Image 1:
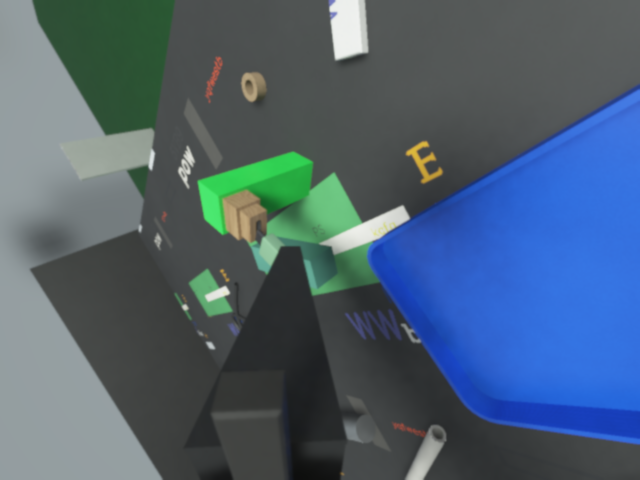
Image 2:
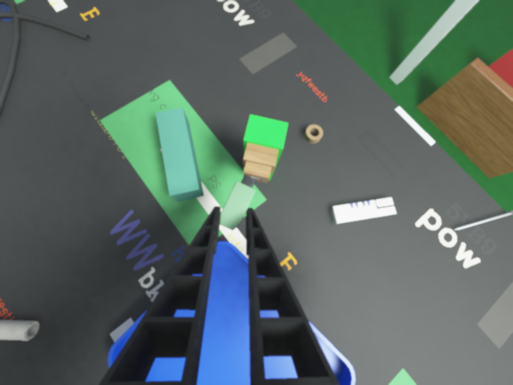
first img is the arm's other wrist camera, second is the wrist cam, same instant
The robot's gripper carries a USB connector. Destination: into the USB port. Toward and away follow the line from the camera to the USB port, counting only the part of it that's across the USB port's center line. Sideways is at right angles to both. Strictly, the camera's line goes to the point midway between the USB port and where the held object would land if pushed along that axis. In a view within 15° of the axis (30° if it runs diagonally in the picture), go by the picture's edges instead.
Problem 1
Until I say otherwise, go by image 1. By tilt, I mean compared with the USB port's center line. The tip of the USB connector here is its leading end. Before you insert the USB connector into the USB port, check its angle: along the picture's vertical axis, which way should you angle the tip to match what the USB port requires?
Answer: Down
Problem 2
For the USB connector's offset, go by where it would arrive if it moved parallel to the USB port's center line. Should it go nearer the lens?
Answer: Yes
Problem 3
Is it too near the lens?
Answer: No
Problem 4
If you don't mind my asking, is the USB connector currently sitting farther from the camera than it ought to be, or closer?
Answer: farther
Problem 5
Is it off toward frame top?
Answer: No
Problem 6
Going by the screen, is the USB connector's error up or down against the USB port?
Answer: The error is down on the screen.
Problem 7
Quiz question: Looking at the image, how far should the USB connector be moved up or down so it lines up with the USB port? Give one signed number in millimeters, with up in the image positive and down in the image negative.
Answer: +4 mm
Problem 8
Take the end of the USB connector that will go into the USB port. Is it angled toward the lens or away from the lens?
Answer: Toward the lens
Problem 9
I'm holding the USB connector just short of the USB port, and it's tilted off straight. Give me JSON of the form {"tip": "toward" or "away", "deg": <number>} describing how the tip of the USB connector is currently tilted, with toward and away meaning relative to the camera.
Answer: {"tip": "toward", "deg": 10}
